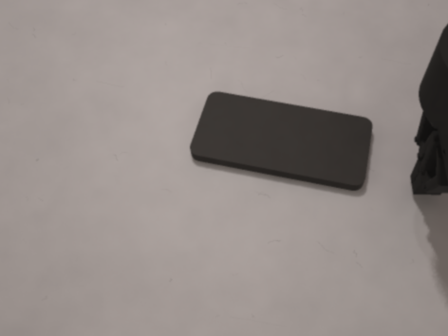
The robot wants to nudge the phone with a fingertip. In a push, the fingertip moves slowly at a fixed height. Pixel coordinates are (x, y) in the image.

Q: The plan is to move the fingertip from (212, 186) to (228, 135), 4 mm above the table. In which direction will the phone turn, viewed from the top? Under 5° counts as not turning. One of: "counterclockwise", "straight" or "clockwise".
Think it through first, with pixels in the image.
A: In the image, it goes mostly up.
The center of mass is at (282, 138).
The push's line passes left of the center of mass.
Pushing up, left of the center of mass, turns it clockwise.
Answer: clockwise
